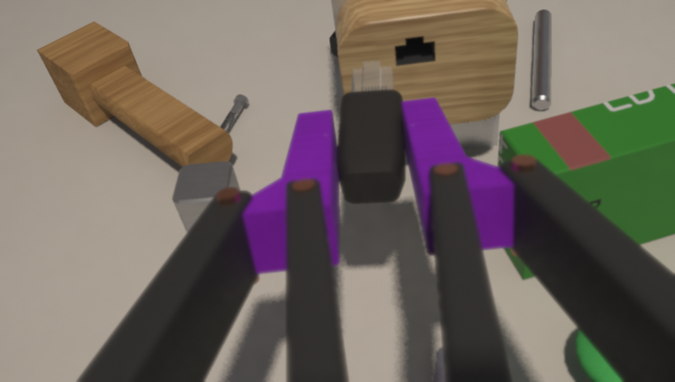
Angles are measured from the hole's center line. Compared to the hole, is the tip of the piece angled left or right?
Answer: Right.
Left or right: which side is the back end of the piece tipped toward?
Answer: Left
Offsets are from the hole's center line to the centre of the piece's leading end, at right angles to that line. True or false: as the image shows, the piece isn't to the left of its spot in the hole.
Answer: False
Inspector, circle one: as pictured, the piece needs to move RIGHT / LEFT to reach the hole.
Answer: Right
